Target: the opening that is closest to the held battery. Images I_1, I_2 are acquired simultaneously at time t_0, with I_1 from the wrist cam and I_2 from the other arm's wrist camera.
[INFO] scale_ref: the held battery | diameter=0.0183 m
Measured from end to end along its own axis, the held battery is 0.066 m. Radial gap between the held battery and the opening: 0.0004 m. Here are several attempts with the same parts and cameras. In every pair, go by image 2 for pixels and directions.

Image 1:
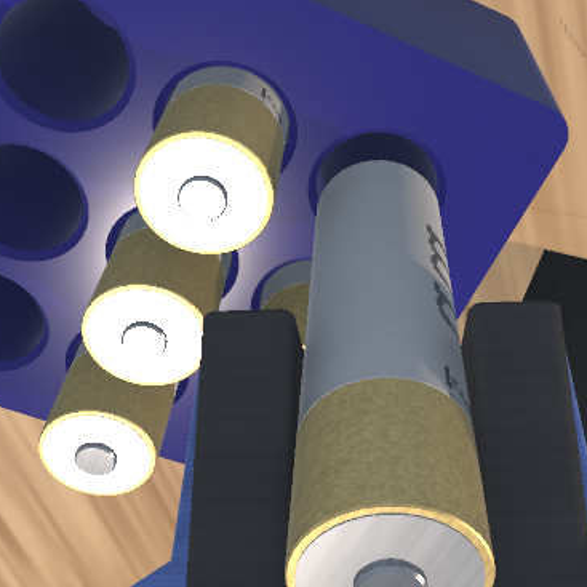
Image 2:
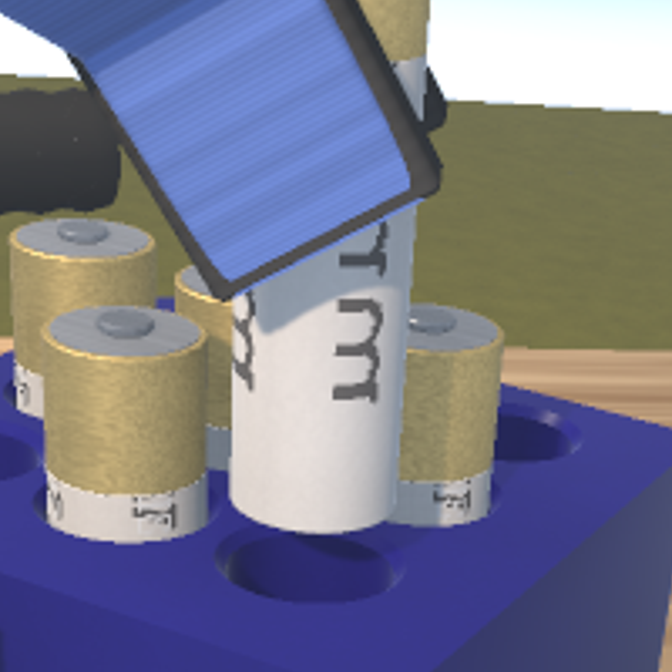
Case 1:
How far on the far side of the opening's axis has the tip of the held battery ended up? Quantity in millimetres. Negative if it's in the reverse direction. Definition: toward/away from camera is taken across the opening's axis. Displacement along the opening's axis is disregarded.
0.0
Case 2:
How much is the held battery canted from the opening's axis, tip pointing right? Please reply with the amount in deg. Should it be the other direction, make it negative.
0
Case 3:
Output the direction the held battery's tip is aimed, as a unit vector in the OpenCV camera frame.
[-0.10, 0.86, 0.50]

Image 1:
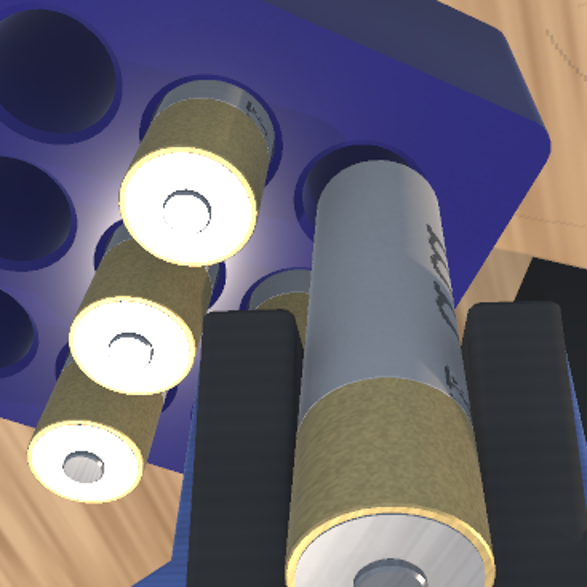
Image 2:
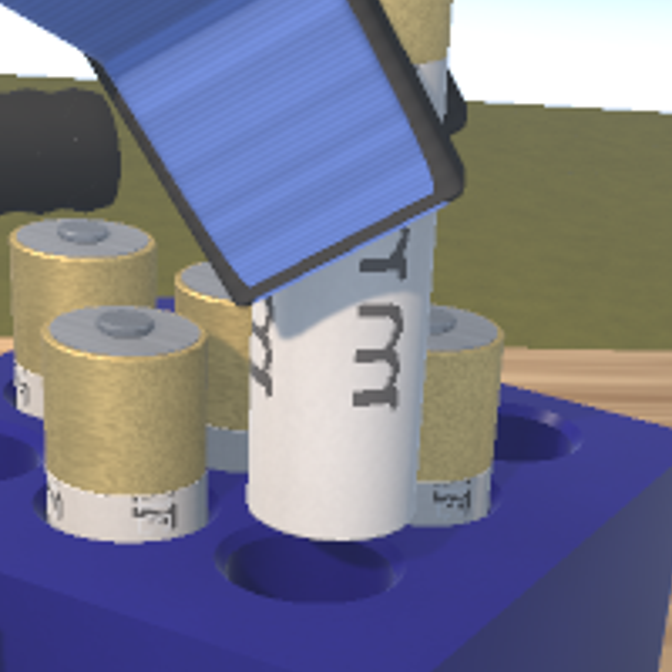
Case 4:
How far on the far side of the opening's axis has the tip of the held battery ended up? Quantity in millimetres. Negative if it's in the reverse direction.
-2.5
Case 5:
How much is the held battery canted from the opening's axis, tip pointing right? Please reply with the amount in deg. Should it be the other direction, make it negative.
0
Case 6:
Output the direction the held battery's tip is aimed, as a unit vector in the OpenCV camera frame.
[-0.10, 0.86, 0.50]
